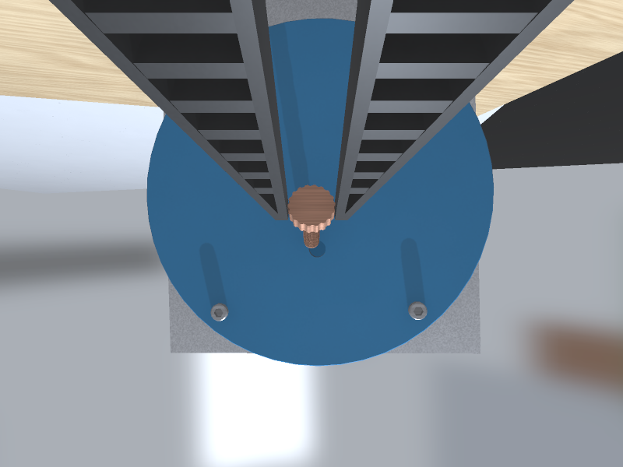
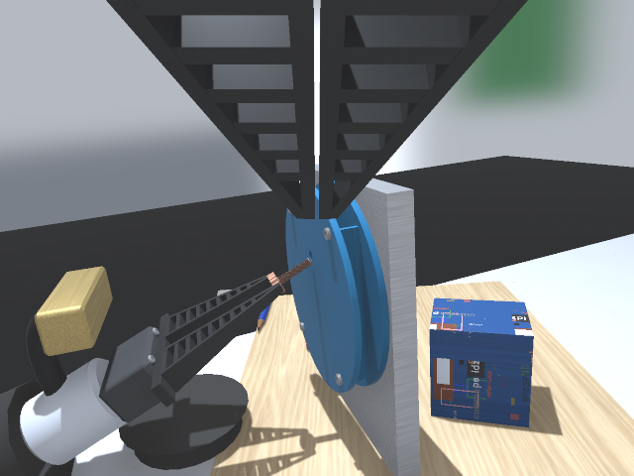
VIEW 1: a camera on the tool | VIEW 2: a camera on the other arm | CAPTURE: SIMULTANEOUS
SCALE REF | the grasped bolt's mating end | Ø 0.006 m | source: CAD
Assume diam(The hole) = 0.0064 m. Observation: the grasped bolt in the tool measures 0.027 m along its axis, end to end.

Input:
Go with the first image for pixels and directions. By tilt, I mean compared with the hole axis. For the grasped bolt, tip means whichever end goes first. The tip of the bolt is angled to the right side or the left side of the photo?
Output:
It is angled to the left side.
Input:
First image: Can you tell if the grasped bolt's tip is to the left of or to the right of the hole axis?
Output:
left
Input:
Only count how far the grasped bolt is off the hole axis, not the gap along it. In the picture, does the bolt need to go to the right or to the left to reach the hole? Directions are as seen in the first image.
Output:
It needs to go to the right.
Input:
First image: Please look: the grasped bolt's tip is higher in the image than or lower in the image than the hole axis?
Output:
higher
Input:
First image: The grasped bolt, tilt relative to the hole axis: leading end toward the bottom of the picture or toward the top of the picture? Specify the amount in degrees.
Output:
25.6 degrees down
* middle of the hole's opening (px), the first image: (317, 248)
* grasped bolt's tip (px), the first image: (311, 241)
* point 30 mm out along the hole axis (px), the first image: (311, 255)
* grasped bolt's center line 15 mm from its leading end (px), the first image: (311, 223)
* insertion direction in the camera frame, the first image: [0.07, -0.01, 1.00]
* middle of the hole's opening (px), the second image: (310, 255)
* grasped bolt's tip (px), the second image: (310, 261)
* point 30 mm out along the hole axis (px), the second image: (264, 264)
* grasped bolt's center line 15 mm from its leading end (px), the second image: (290, 274)
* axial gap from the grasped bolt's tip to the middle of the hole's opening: 1.3 mm
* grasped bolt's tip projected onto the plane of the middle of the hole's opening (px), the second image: (312, 261)
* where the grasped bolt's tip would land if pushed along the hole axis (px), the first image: (311, 241)
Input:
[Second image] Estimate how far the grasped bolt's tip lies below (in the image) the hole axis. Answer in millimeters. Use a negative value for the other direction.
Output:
3.5
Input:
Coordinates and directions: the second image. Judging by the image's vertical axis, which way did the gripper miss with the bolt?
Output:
Down
